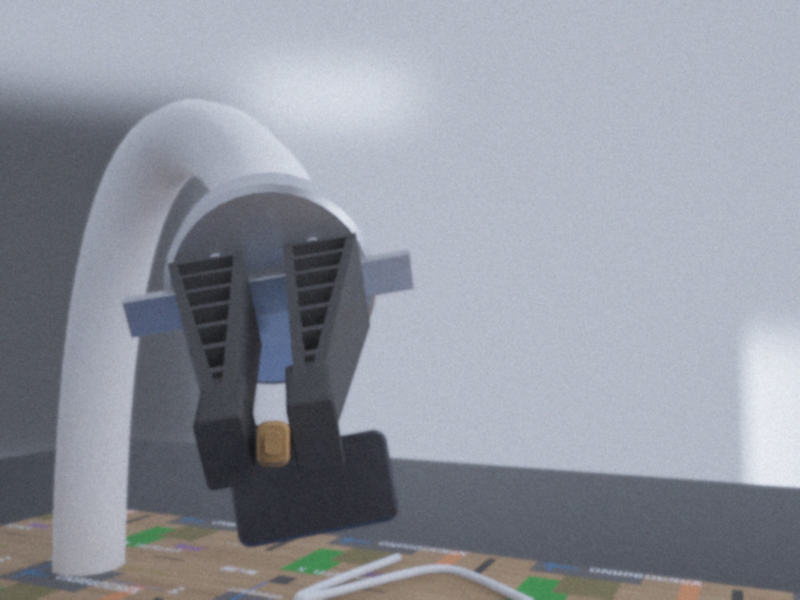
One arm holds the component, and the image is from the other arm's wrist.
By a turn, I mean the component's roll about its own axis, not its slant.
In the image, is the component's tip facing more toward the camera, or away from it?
Toward
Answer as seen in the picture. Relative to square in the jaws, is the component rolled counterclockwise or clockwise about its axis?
Clockwise
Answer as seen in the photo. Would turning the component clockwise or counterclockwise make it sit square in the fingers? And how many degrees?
Counterclockwise, 9°
